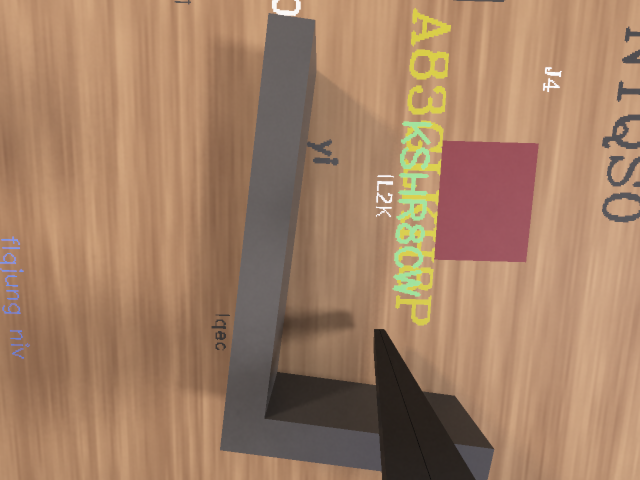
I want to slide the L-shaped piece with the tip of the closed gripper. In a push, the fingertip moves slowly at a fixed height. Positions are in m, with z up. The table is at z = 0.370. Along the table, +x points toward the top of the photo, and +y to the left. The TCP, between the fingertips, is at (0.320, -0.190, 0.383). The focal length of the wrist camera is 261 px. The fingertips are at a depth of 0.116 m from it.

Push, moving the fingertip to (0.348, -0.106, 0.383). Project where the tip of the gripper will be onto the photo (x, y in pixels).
(185, 273)

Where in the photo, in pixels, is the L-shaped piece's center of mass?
(308, 312)

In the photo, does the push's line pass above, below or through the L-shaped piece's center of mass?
Through it

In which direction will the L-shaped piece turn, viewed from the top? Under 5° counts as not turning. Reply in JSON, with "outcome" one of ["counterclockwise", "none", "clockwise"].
{"outcome": "none"}

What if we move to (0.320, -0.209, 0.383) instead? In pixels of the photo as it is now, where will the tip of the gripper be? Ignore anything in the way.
(420, 335)

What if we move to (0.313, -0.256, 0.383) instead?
(524, 351)
